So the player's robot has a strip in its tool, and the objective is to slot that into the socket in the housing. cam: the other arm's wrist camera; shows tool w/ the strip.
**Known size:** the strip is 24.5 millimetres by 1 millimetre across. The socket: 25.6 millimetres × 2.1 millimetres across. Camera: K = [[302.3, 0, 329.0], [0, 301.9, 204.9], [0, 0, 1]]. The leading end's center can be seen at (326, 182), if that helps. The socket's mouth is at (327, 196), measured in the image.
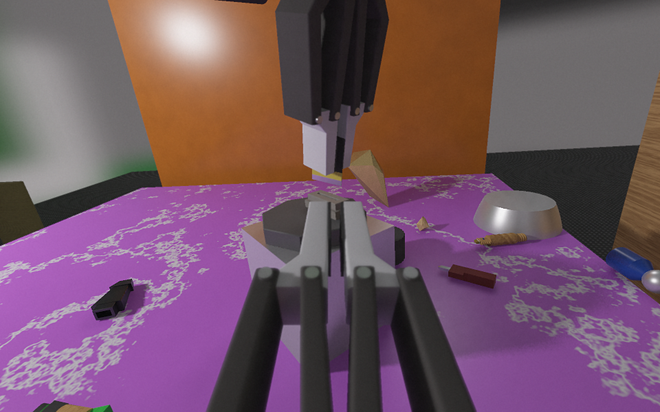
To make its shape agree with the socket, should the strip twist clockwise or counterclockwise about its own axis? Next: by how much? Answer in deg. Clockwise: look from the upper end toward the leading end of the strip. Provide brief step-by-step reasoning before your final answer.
Across its leading end, its midline runs from (312, 178) to (341, 185)
Matched to the socket, that would run from (317, 176) to (336, 188)
So it's rolled about 26° counterclockwise
Answer: Clockwise, 26°
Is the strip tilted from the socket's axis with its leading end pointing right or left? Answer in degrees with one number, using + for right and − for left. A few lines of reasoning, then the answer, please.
Leading end at (326, 182)
10 mm back along its center line: (326, 169)
If it were straight, that would be at (325, 169)
The difference has a component of 1.6 px right
At about 1.37 px/mm, that's 1.6 / 1.37 = 1.2 mm
Its upper end leans asin(1.2 / 10) = 7° that way, so its leading end points left
Answer: -7
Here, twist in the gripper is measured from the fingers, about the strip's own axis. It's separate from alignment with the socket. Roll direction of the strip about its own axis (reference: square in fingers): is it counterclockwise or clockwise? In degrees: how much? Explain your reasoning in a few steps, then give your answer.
Across its leading end, its midline runs from (312, 178) to (341, 185)
Square in the fingers, that would run from (315, 177) to (338, 187)
So it's rolled about 16° counterclockwise
Answer: Counterclockwise, 16°
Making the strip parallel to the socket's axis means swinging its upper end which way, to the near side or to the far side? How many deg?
Far side, 8°
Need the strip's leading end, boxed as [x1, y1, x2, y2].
[312, 178, 341, 186]
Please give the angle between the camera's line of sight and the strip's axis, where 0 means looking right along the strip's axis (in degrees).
67°
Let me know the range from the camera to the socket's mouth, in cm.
22.9 cm
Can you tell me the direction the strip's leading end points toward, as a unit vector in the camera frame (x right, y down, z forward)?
[-0.03, 0.88, 0.46]
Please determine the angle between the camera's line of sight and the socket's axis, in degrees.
71°
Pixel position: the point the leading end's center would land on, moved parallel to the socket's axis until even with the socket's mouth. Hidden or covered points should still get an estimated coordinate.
(327, 196)
